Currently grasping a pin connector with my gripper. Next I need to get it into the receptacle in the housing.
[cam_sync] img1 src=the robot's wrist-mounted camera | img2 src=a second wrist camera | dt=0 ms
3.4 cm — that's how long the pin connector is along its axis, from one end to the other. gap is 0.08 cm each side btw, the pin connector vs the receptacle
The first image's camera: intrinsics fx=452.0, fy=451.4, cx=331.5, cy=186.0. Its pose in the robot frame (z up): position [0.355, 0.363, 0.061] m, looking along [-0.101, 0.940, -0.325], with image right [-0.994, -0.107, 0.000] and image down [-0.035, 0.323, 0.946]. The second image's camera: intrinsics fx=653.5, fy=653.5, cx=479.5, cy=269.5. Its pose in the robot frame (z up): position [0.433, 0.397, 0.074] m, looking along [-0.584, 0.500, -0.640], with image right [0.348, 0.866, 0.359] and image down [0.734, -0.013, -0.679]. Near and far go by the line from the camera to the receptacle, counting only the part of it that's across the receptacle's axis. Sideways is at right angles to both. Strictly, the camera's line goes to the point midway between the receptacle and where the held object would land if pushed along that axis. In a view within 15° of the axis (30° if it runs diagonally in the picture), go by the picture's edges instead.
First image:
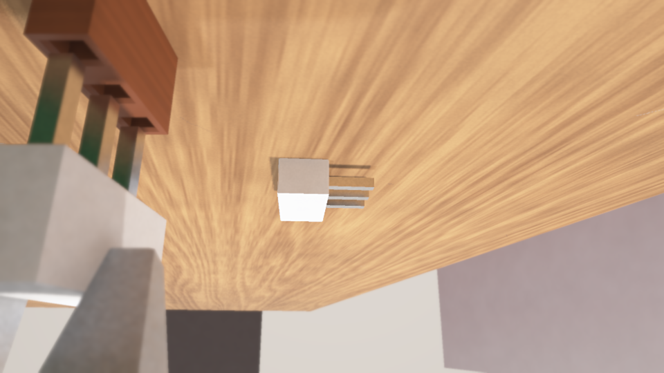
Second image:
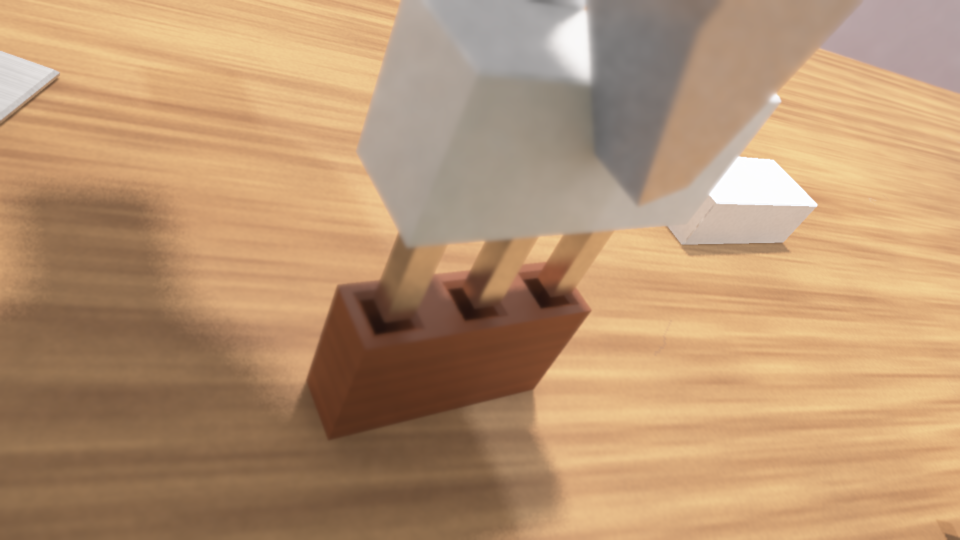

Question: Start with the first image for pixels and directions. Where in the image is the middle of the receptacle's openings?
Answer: [109, 94]
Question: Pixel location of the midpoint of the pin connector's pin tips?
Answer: [105, 100]
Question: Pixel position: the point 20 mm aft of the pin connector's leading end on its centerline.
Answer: [85, 208]
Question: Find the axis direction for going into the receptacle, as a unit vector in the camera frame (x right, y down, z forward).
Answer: [0.00, -0.95, 0.32]
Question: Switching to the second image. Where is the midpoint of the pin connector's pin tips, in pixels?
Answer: [480, 295]
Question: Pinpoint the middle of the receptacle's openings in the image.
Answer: [475, 298]
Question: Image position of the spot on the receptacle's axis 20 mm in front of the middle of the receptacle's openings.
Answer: [542, 175]
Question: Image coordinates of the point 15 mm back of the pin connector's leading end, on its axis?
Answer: [529, 205]
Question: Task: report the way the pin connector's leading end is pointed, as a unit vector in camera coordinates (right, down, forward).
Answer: [-0.36, 0.68, 0.64]
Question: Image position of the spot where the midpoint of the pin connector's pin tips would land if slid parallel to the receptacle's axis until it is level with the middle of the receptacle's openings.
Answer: [477, 302]
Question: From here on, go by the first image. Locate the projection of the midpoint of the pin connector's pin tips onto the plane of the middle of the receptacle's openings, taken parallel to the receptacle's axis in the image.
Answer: [106, 94]
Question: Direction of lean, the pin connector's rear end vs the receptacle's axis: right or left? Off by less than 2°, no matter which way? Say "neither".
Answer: neither
